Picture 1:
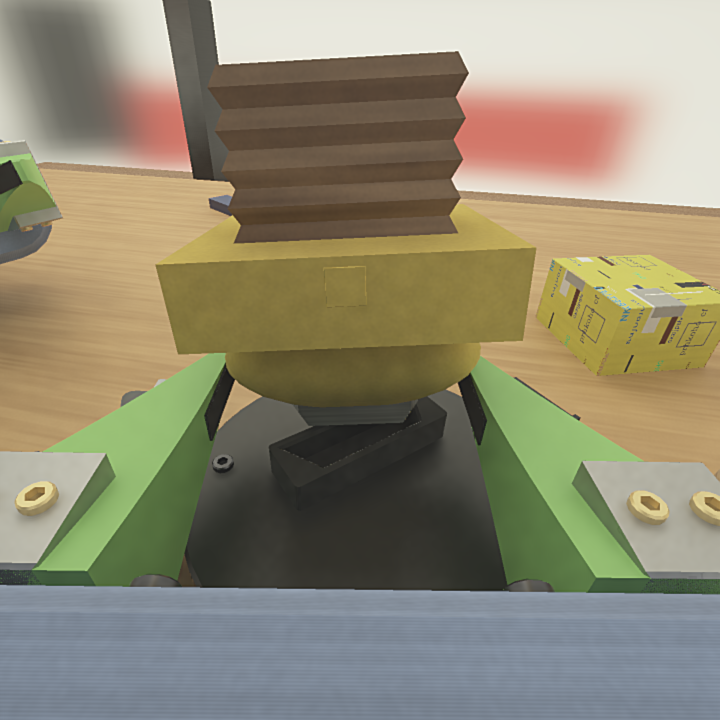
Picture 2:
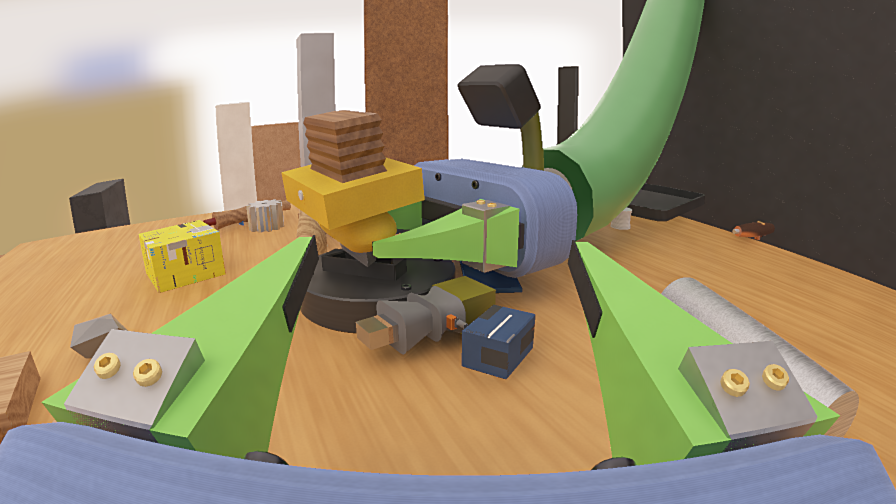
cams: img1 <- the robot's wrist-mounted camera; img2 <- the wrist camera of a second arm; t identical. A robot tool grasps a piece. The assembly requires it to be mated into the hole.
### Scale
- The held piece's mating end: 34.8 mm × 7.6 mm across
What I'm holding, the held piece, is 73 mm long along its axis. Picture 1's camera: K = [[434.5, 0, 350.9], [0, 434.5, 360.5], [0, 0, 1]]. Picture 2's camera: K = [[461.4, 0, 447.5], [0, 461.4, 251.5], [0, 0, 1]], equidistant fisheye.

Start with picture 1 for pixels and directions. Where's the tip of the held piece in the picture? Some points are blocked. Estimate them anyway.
[355, 416]
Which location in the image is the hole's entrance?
[362, 428]
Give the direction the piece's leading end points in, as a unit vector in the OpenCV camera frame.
[0.05, 0.89, 0.45]
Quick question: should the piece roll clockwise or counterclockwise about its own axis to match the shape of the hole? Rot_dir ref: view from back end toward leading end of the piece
counterclockwise
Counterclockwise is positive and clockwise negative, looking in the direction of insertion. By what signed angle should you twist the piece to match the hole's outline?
+34°
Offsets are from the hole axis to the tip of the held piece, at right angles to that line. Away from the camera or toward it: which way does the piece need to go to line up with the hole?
toward
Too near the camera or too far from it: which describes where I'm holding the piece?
Too far from it.
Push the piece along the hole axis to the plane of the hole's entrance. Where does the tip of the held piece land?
[355, 421]
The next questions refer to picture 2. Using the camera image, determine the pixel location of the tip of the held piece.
[359, 255]
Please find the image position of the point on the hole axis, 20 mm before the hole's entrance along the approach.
[360, 219]
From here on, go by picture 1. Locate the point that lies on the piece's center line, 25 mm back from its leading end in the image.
[351, 323]
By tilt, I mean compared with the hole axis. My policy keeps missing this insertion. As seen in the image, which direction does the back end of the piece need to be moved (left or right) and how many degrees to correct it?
Right, 4 degrees
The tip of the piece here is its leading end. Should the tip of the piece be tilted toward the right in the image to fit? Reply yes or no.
no
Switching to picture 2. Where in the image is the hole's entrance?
[362, 256]
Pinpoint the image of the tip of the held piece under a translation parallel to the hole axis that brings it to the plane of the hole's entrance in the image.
[359, 258]
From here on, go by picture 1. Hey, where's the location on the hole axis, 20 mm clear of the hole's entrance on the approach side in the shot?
[365, 362]
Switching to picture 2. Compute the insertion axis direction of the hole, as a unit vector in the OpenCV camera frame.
[0.00, 0.95, 0.31]
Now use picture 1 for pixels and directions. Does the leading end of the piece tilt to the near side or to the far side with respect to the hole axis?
near side
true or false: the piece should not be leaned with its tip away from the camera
false
